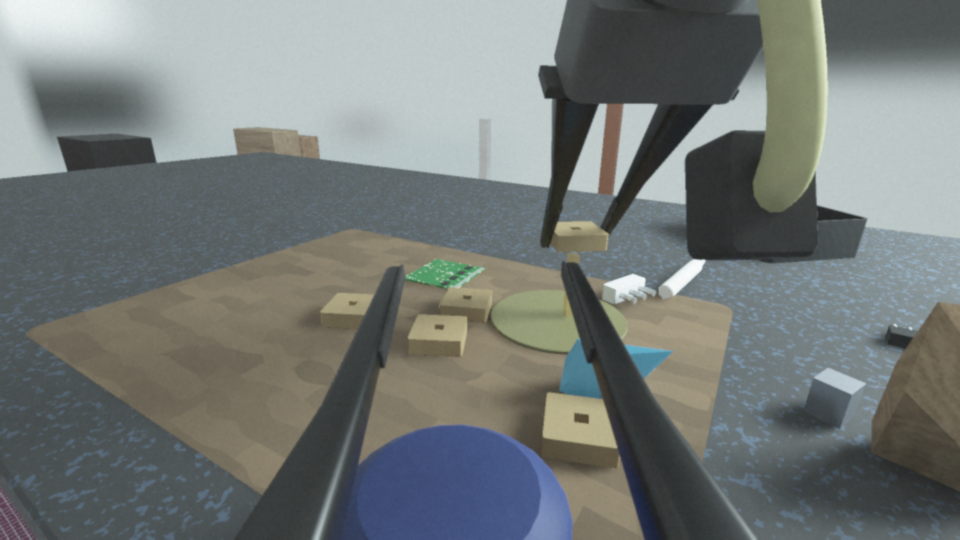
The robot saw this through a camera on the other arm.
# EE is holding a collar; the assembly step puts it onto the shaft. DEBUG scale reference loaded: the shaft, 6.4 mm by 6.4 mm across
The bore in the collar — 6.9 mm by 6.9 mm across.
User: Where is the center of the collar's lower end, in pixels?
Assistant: (574, 244)

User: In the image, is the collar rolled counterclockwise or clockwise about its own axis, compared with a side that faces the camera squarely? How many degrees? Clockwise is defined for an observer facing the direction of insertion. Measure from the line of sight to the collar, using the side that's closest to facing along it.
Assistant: 20° counterclockwise

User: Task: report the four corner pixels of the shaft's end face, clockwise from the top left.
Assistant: (567, 253), (576, 252), (579, 255), (570, 256)

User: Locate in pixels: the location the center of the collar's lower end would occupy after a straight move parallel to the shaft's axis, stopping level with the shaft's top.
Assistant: (573, 254)

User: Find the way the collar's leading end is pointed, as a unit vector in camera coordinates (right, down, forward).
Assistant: [-0.01, 0.93, 0.36]

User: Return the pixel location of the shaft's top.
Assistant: (573, 254)

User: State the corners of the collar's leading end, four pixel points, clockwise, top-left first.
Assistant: (544, 237), (589, 236), (607, 251), (557, 252)

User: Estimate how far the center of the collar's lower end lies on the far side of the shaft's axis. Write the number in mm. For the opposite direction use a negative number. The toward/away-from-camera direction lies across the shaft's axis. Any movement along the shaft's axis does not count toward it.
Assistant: 0.5

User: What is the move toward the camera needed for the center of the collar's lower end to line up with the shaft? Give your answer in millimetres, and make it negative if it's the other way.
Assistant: 0.5
